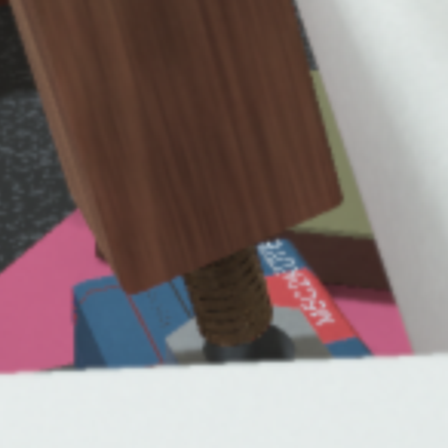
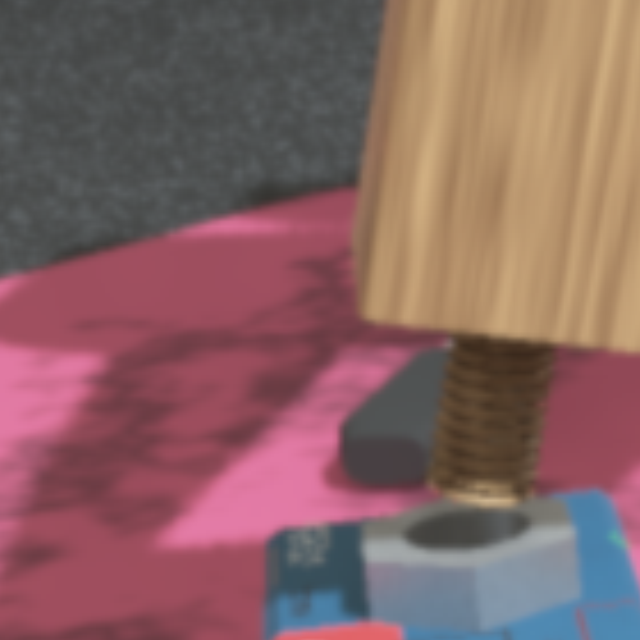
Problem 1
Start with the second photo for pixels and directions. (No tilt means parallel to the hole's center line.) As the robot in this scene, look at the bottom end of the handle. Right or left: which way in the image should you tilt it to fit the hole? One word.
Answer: right
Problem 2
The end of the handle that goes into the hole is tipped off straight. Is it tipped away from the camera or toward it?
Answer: away
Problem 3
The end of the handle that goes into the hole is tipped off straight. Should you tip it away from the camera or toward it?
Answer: toward
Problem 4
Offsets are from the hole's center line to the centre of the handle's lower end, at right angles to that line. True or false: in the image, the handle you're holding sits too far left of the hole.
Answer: False
